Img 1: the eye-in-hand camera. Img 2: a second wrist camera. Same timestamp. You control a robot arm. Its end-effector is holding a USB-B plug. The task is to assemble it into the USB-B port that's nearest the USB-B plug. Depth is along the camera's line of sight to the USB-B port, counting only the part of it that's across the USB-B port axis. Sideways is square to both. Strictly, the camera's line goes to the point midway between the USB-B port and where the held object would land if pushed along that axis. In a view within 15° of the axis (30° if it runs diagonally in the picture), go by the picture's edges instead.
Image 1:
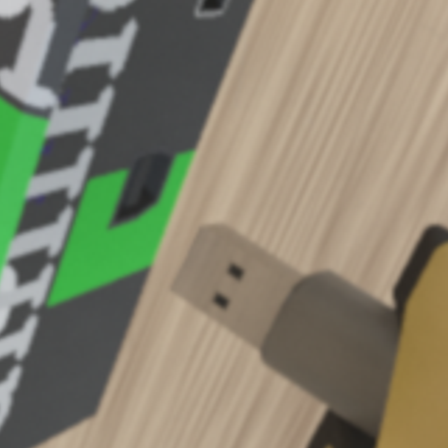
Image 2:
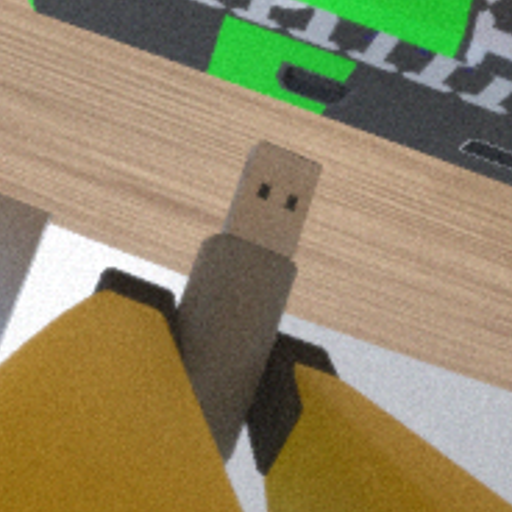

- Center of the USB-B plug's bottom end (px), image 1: (201,253)
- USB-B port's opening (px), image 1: (145,184)
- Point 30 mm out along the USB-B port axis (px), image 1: (366,328)
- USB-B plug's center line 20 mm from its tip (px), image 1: (357,355)
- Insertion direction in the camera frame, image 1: [-0.81, -0.46, 0.37]
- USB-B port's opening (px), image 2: (313,86)
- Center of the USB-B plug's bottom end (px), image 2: (282,157)
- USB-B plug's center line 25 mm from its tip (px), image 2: (212,357)
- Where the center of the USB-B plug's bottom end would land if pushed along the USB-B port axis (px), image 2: (310,73)
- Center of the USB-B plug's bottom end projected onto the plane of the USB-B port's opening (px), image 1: (122,199)

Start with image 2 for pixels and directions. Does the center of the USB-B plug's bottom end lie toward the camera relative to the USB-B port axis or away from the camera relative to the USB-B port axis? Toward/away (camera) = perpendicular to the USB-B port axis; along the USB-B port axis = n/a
Toward

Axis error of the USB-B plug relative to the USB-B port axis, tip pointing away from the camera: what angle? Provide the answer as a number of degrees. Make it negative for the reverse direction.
-0.3

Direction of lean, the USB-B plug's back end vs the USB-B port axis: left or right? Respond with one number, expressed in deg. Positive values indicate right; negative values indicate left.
0.0
